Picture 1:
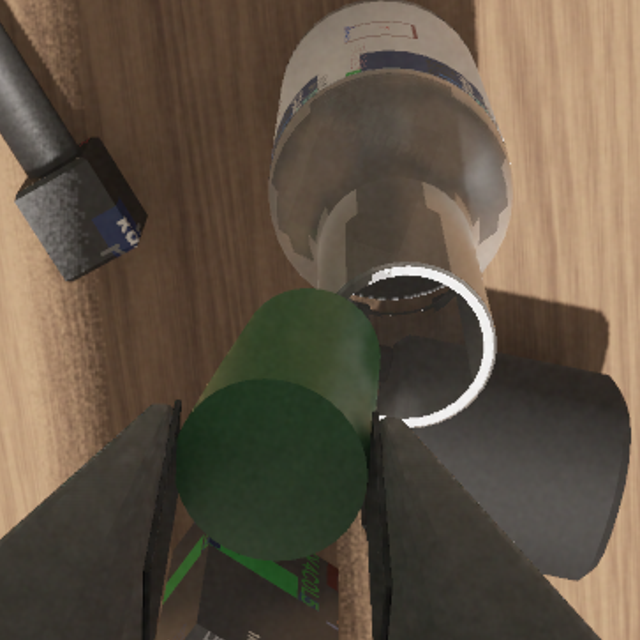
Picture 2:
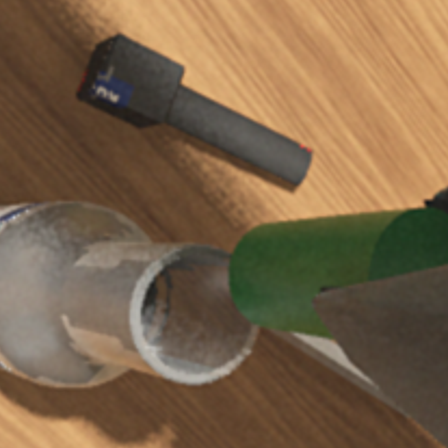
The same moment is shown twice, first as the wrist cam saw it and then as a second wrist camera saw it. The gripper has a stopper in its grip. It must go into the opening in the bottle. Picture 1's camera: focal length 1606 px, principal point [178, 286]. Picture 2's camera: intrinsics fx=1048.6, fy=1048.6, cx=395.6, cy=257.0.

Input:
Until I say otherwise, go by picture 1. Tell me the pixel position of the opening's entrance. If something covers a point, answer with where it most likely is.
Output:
[405, 348]

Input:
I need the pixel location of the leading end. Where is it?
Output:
[310, 355]

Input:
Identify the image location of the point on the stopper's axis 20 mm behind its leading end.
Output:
[288, 415]

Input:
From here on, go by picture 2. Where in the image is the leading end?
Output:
[274, 275]

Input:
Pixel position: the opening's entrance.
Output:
[198, 314]

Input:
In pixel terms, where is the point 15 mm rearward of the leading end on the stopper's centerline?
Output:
[331, 277]

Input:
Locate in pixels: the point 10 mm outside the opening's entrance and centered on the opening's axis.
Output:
[226, 318]

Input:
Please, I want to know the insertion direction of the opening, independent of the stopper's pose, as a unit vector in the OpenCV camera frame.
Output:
[-0.56, -0.02, 0.83]

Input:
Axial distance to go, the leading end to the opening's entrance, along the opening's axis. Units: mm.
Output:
6 mm

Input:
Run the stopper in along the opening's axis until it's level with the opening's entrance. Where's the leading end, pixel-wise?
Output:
[256, 273]

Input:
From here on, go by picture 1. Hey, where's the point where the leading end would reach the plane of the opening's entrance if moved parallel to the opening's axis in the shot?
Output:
[310, 335]

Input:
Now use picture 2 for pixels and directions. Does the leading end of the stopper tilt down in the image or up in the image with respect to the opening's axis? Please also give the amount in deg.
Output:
1° down

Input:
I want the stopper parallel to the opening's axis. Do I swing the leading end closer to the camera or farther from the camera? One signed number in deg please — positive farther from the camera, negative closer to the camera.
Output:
6

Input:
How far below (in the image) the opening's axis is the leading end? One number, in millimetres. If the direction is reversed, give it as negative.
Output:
-7

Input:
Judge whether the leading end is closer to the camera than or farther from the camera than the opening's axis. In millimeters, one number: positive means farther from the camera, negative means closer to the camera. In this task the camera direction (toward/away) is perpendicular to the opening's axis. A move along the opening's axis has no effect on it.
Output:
9

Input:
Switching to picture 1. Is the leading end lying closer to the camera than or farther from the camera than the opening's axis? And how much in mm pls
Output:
2 mm closer

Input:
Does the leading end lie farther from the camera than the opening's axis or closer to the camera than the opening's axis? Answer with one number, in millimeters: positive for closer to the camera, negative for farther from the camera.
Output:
2

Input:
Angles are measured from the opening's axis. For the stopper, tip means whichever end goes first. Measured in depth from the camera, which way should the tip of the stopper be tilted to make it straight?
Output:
Toward the camera
